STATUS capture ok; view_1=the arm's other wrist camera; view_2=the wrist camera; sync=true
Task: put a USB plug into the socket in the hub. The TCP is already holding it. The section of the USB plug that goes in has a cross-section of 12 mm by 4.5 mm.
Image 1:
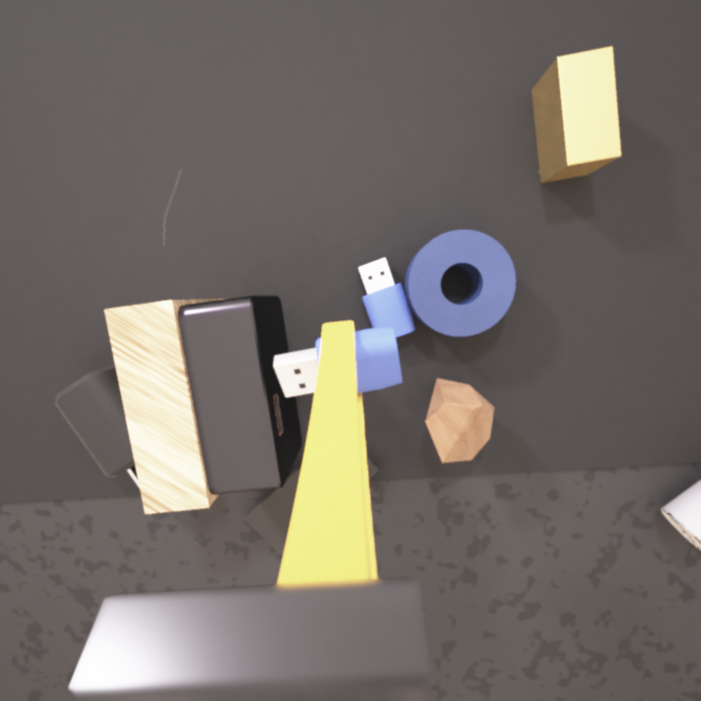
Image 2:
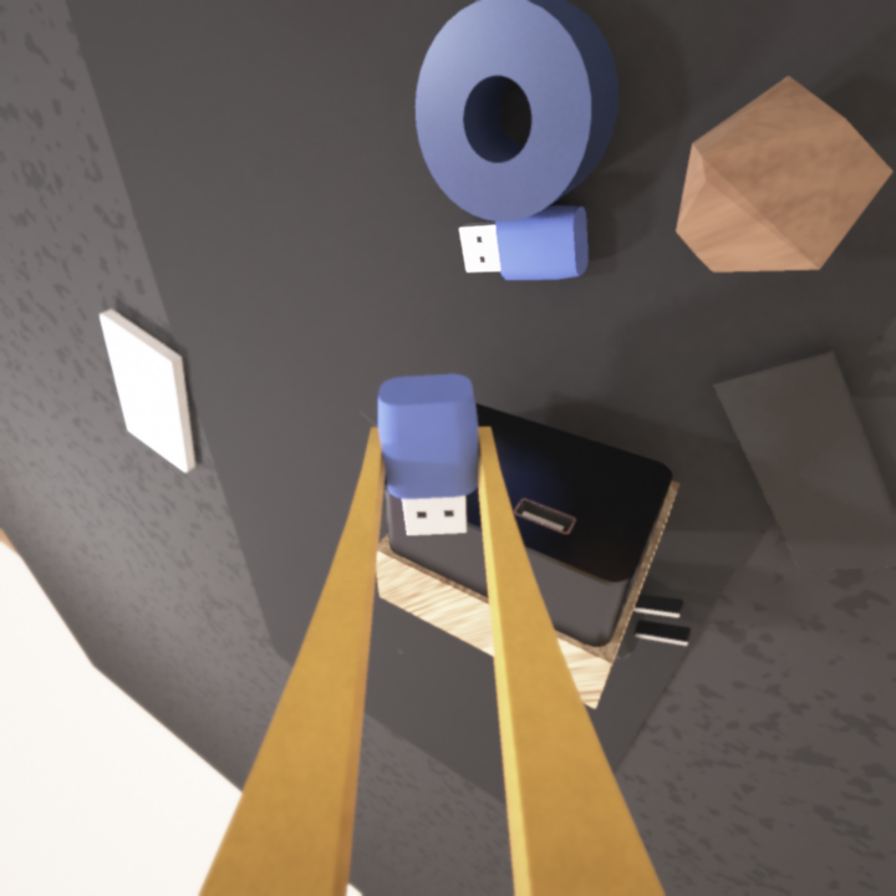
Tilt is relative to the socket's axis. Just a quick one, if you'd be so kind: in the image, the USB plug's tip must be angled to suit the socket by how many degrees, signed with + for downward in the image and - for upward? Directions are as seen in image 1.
-3°
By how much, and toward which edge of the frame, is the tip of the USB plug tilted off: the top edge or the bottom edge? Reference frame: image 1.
3° toward the bottom edge
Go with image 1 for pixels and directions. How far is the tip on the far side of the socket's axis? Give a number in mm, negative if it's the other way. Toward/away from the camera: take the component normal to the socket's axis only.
-24
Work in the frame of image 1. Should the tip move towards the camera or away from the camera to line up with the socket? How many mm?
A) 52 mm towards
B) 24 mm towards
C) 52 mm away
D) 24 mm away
D
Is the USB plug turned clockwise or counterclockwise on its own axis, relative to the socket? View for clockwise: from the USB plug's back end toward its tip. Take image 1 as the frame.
Counterclockwise
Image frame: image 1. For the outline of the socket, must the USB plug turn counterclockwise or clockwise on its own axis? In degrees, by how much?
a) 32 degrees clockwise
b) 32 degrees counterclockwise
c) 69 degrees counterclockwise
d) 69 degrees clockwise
a
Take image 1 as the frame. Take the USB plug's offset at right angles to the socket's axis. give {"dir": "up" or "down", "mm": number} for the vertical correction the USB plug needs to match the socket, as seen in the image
{"dir": "down", "mm": 11}
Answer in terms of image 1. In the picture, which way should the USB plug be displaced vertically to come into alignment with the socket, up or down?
Down
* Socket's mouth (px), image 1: [278, 414]
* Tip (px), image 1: [279, 376]
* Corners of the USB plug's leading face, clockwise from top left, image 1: [274, 355], [286, 387], [285, 398], [272, 365]
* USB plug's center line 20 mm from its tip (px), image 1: [351, 363]
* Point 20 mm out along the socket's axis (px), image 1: [338, 407]
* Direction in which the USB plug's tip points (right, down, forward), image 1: [-0.98, 0.18, 0.08]
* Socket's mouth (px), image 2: [544, 515]
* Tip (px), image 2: [437, 526]
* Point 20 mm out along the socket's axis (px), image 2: [555, 446]
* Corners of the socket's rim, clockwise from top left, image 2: [523, 499], [574, 519], [566, 533], [514, 512]
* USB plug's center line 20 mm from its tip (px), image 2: [430, 448]
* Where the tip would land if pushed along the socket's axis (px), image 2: [437, 550]
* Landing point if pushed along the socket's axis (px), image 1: [253, 380]
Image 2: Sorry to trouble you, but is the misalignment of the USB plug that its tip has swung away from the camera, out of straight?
No
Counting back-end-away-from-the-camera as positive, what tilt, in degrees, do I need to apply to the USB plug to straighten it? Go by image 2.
-2 degrees
